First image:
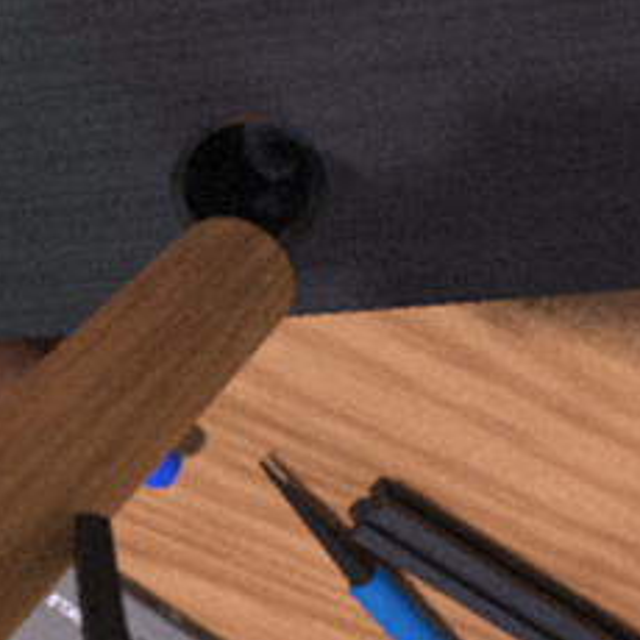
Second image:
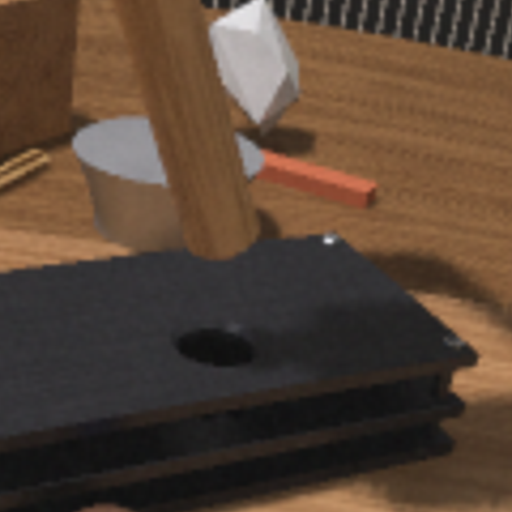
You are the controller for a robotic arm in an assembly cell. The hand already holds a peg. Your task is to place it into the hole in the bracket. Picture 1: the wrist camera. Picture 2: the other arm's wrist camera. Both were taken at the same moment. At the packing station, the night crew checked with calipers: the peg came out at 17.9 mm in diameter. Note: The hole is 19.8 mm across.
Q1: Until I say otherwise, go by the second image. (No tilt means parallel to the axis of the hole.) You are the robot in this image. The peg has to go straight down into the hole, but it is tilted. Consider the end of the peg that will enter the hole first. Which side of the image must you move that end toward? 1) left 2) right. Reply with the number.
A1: 1

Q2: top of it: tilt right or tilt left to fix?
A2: right

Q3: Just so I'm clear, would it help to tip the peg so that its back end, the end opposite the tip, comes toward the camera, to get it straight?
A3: No

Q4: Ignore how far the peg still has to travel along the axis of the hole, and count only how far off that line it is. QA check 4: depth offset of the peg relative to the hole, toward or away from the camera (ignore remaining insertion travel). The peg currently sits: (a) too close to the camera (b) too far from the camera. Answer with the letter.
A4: a

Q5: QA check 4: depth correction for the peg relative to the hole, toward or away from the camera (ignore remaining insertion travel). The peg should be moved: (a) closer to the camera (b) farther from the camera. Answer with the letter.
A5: b
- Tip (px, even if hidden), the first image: [235, 274]
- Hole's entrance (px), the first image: [247, 188]
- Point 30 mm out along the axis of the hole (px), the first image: [249, 273]
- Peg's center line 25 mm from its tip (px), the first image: [161, 350]
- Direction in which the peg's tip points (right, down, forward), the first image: [0.51, -0.45, 0.73]
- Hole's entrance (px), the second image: [216, 342]
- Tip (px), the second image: [225, 243]
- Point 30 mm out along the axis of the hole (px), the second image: [231, 233]
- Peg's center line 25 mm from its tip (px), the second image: [199, 152]
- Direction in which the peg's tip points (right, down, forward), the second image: [0.20, 0.70, 0.69]
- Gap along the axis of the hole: 28.1 mm
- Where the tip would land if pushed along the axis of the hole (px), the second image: [211, 344]
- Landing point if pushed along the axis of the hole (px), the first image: [235, 195]

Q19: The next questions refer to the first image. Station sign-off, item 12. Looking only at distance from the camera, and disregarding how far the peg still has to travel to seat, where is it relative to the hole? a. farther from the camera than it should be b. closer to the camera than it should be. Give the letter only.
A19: a
